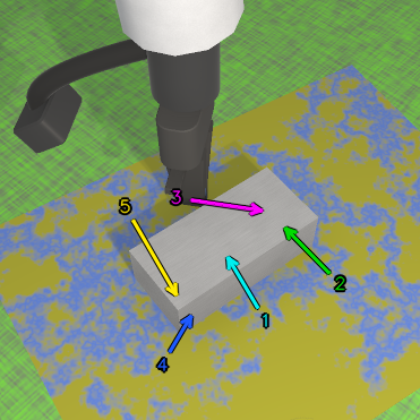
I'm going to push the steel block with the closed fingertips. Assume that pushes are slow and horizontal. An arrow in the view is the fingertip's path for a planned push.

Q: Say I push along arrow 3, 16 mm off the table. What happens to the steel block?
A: It slides, and turns clockwise by about 25° (seen from above).
